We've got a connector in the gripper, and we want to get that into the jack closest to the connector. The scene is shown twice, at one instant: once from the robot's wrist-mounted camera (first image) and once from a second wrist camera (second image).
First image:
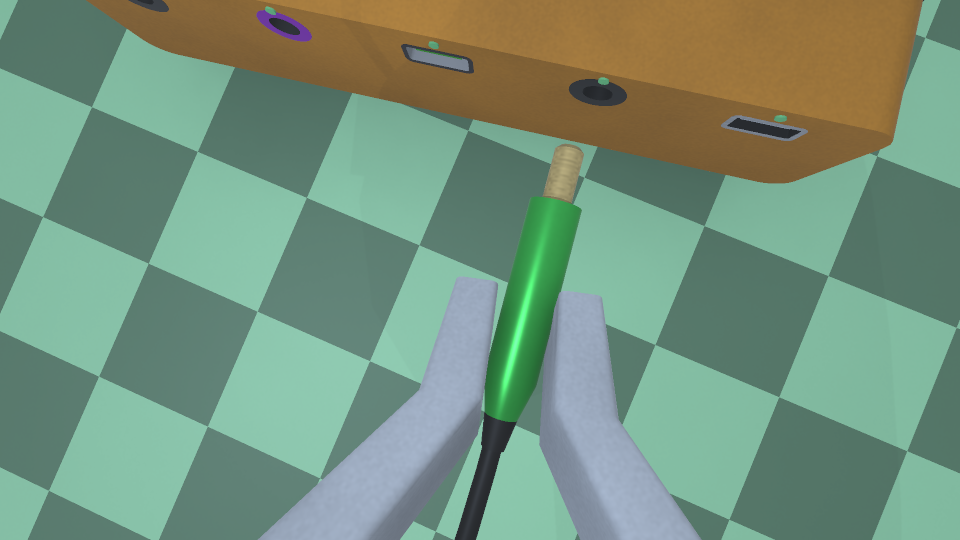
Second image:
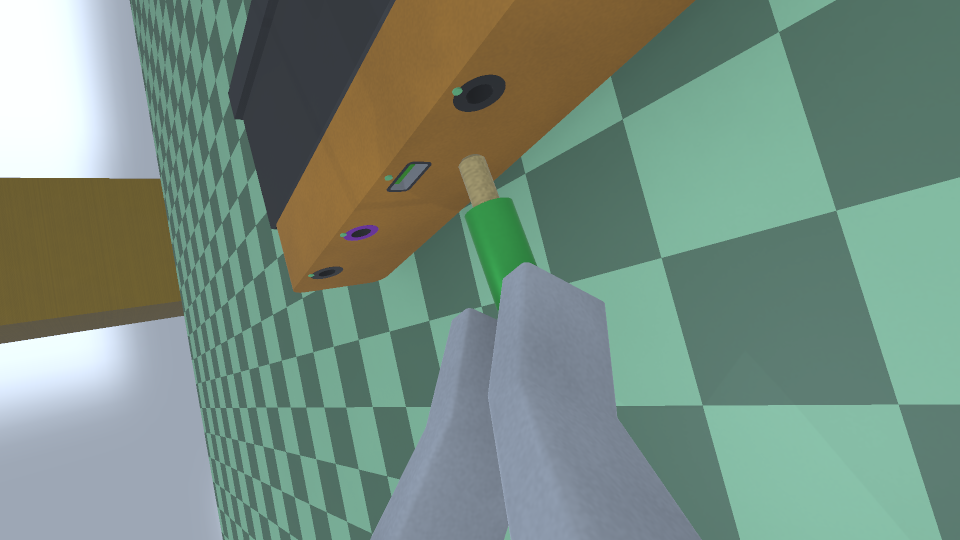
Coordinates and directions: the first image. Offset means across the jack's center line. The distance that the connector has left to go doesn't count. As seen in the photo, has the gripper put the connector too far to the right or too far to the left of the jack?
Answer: It has put it too far to the left.
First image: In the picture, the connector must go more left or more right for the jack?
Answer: More right
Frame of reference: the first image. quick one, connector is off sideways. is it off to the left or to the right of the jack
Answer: to the left
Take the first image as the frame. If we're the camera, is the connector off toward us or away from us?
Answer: toward us
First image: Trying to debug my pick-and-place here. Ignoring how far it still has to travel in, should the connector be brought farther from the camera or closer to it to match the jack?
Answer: Farther
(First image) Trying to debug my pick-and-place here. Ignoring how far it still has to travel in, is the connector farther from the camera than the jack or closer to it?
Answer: Closer
